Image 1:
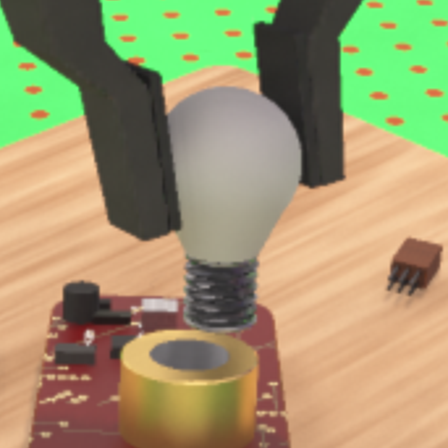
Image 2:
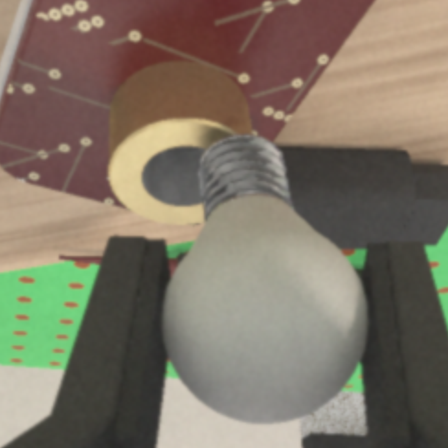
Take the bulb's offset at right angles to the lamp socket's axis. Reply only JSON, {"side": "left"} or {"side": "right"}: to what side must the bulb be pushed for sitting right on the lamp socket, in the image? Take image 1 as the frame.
{"side": "left"}

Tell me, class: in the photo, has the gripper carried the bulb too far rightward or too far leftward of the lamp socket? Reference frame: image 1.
It has carried it too far rightward.

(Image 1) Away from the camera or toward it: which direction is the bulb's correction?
Toward the camera.

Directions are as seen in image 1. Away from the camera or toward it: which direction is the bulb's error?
Away from the camera.
